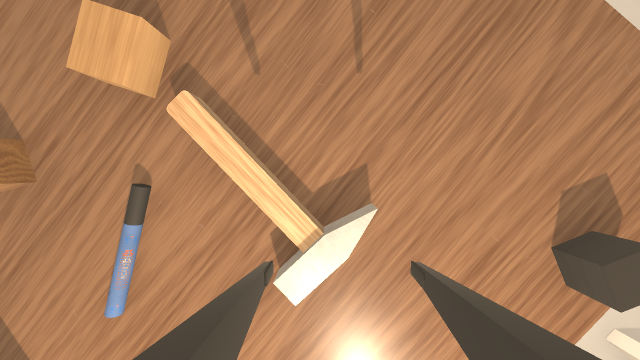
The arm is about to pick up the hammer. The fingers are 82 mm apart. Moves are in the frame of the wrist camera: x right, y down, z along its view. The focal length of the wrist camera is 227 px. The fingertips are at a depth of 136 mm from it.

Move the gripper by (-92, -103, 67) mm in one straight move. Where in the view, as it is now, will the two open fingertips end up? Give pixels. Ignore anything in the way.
(186, 124) and (277, 123)

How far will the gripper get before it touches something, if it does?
All the way

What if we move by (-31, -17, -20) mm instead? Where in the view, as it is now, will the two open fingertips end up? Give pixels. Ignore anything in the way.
(204, 249) and (364, 249)

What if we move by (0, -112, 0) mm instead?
(273, 81) and (410, 79)
